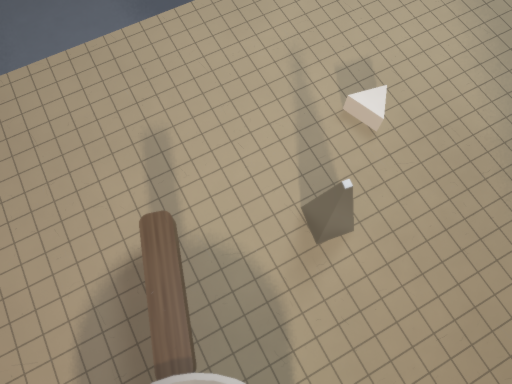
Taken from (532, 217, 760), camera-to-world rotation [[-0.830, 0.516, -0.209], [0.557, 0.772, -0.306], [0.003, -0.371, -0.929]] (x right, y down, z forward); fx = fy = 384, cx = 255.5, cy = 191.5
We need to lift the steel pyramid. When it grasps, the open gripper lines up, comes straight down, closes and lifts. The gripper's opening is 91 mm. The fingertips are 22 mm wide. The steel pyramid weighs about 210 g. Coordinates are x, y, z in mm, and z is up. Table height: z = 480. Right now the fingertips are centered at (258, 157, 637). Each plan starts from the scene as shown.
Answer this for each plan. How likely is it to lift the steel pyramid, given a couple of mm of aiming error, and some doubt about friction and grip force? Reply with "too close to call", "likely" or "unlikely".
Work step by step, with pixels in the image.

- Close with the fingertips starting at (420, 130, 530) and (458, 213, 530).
Open fingertips: (320, 134) and (354, 264)
Their height above the table: 50 mm
Way in: clear.
The fingers overlap it by 19 mm from their tips.
Width at the pads: 13 mm
Once gripped, the pads press on it about 10° from head-on.
Weight: about 210 g
Center of mass: (332, 210), 0 mm horizontally from the middle of where it's gripped
The pads can hold that.
Answer: likely

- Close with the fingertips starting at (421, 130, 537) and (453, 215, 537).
Open fingertips: (320, 129) and (365, 261)
Their height above the table: 57 mm
Way in: clear.
The fingers overlap it by 13 mm from their tips.
Width at the pads: 9 mm
Once gripped, the pads press on it about 10° from head-on.
Weight: about 210 g
Center of mass: (332, 210), 0 mm horizontally from the middle of where it's gripped
The pads can hold that.
Answer: likely
